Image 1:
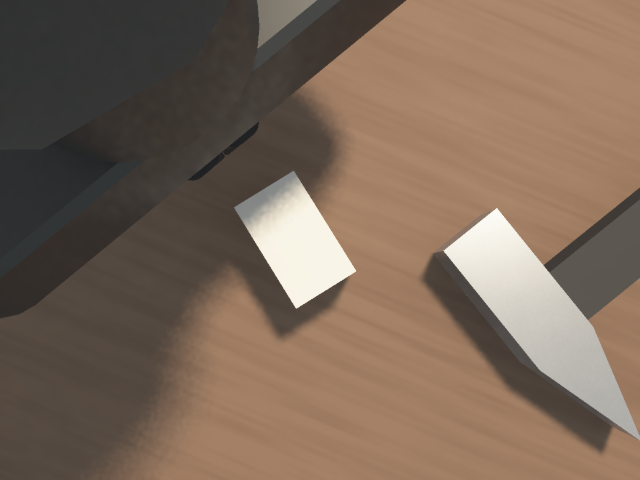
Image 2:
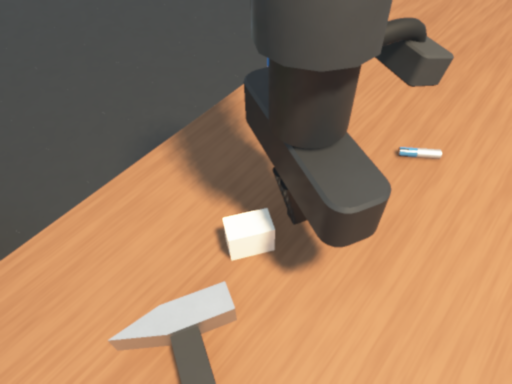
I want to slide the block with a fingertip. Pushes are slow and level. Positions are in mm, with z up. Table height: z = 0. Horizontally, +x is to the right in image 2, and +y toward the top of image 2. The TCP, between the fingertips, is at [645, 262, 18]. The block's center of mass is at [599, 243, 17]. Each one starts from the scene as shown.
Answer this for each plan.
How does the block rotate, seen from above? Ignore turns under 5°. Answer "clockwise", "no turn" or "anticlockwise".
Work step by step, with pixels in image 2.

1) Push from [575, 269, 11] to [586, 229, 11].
Center of mass: [249, 234]
Path: [224, 215] to [233, 251]
Looking along the push, its line passes 17 mm right of the center of mass.
Pushing on the right turns it counterclockwise.
Answer: anticlockwise

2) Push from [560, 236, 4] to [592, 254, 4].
Center of mass: [249, 234]
Path: [206, 249] to [242, 232]
Looking along the push, its line passes 13 mm left of the center of mass.
Pushing on the left turns it clockwise.
Answer: clockwise

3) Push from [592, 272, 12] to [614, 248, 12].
Center of mass: [249, 234]
Path: [242, 212] to [265, 233]
Looking along the push, its line passes 14 mm left of the center of mass.
Pushing on the left turns it clockwise.
Answer: clockwise
